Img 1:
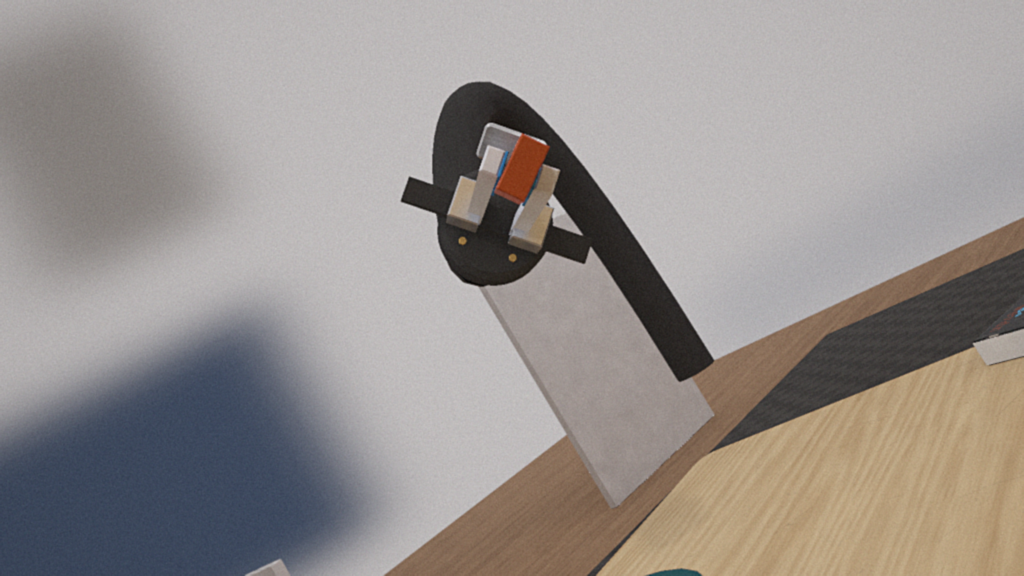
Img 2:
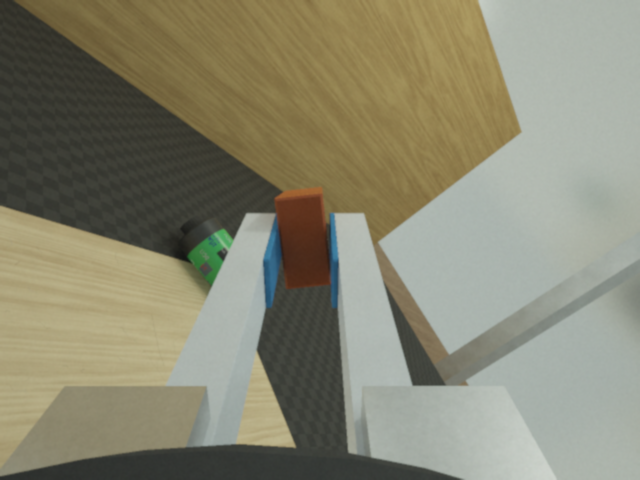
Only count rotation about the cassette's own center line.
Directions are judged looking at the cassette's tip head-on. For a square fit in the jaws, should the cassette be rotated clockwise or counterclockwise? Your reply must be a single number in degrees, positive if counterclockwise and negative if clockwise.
6

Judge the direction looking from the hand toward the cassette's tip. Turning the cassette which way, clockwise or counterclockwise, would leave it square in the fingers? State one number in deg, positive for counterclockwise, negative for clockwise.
-6
